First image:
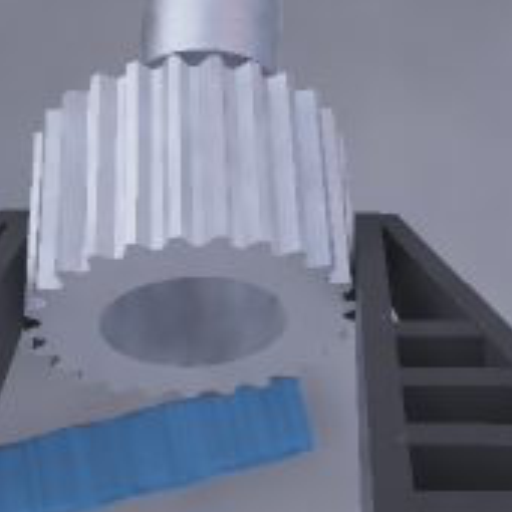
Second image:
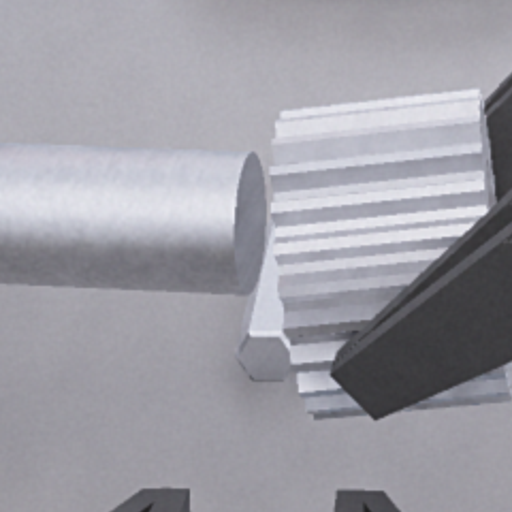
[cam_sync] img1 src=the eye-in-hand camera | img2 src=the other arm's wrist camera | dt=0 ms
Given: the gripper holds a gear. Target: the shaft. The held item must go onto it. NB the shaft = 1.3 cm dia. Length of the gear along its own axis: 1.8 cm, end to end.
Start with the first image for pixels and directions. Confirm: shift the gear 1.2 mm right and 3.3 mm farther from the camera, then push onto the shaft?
No. That move goes the wrong way. Tilt the gear's tail end 4° left and 7° farther from the camera, pivoting on its leading end. Shift the gear 1.2 mm right and 3.3 mm closer to the camera. Then slide it straight on.

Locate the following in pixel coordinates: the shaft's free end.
(207, 86)

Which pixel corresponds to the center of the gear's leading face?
(190, 150)

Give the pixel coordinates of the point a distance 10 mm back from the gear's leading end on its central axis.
(192, 245)

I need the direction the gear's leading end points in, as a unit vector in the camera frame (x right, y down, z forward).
[-0.08, -0.77, 0.63]

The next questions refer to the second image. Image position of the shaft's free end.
(250, 223)

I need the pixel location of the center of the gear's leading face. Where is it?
(302, 265)

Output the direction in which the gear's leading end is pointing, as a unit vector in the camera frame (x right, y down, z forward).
[-0.99, 0.10, 0.09]

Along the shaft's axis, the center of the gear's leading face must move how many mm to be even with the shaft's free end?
4.9 mm

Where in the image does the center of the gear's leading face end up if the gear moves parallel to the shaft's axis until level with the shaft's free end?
(249, 262)

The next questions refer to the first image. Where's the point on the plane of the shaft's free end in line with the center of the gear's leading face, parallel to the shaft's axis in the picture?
(193, 103)

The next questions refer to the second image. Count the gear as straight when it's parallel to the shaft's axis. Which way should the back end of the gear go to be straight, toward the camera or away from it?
Toward the camera, by 2°.

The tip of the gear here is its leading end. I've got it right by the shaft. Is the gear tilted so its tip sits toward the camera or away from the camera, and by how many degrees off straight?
Tip toward the camera, 2°
